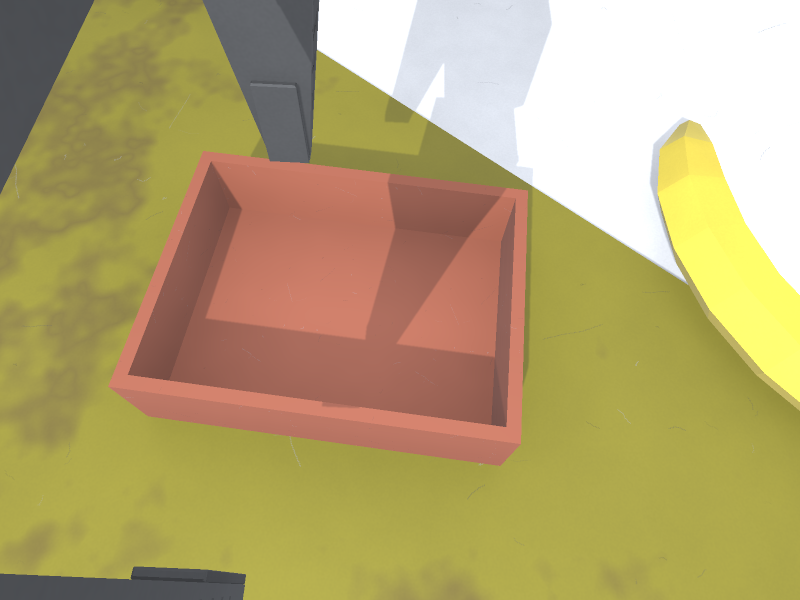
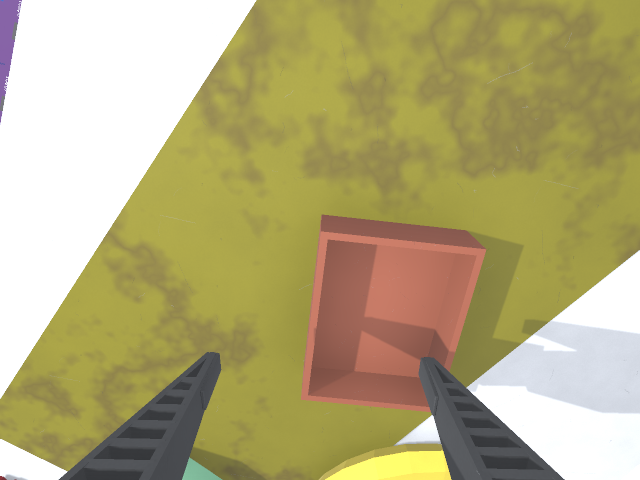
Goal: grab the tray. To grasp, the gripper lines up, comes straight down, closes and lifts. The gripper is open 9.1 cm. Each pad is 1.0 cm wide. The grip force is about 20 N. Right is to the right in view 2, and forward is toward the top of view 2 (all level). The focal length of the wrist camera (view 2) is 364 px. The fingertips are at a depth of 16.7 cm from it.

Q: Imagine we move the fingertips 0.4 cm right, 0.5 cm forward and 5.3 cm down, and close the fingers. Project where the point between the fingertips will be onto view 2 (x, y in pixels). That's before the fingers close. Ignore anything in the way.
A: (327, 295)

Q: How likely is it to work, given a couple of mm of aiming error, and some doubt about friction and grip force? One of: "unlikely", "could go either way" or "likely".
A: likely
